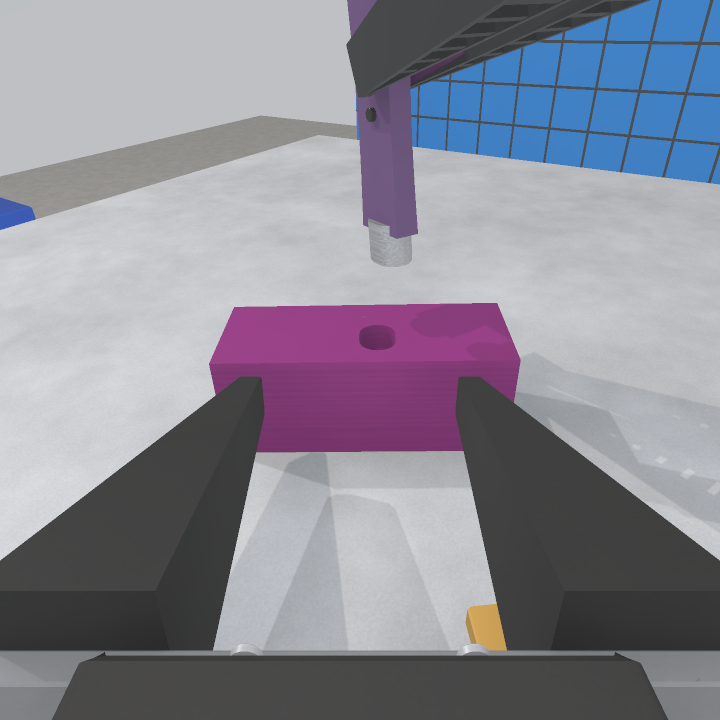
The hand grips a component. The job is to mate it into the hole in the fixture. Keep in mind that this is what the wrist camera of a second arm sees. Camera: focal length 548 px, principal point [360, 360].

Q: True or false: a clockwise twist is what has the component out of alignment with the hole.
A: False
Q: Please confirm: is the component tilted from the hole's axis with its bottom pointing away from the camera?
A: no
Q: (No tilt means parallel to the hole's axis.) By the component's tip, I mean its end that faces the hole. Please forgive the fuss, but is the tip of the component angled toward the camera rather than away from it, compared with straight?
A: Yes
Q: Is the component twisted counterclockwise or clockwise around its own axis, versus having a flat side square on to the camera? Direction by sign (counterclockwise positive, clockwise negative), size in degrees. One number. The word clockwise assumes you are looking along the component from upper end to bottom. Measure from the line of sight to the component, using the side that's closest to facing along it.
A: +30
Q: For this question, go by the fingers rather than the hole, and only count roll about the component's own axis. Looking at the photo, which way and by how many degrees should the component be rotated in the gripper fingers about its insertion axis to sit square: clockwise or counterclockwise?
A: counterclockwise, 7°
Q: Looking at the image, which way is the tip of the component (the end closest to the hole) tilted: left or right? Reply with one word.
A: right
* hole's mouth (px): [377, 337]
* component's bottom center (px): [391, 259]
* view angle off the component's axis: 71°
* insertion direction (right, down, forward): [0.03, 0.83, 0.55]
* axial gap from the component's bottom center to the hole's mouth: 28 mm
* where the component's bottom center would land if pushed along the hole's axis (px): [390, 335]
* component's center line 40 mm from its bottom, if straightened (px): [391, 126]
